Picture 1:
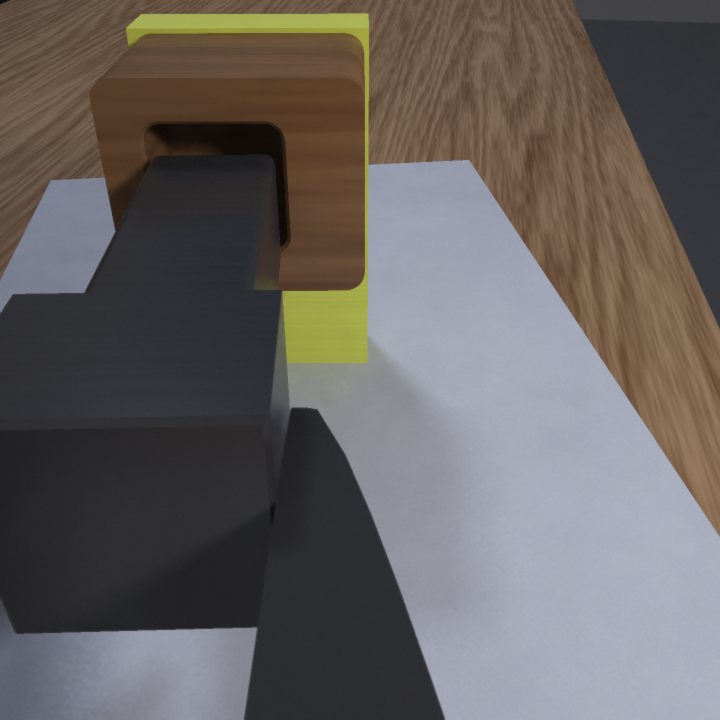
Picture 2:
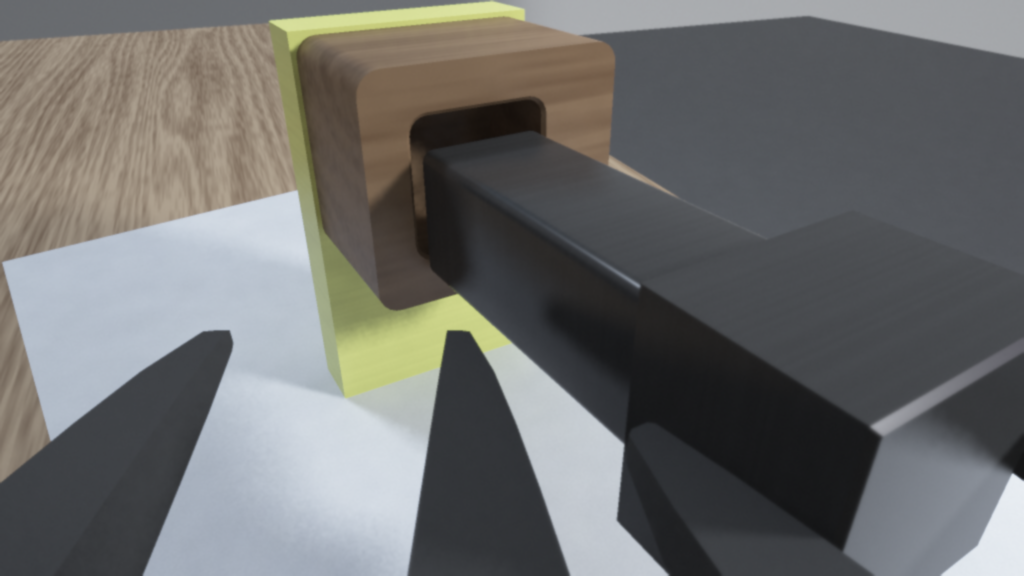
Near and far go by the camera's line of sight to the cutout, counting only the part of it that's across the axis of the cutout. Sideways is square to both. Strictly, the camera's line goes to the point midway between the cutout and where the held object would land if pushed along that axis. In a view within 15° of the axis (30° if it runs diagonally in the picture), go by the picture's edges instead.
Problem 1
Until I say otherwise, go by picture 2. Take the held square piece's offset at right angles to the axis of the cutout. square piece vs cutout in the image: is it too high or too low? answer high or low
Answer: low
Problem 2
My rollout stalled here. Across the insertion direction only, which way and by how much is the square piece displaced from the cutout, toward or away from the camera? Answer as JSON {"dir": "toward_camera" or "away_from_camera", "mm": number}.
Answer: {"dir": "away_from_camera", "mm": 3.6}
